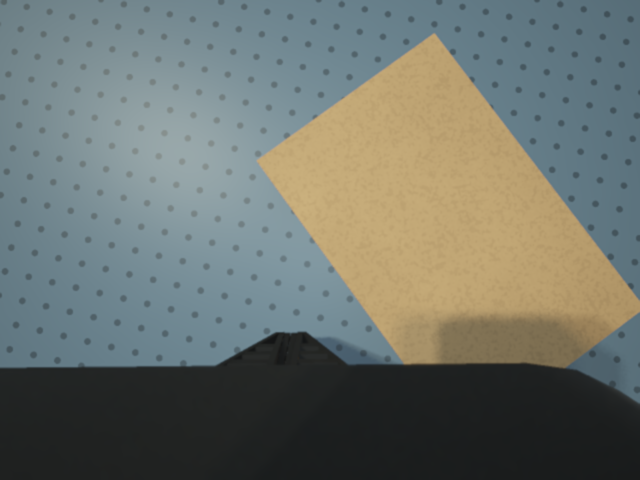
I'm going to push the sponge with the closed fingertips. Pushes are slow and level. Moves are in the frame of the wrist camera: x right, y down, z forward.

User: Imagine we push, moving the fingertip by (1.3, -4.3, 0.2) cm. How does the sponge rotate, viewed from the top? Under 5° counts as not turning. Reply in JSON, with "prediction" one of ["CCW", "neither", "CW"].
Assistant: {"prediction": "CW"}
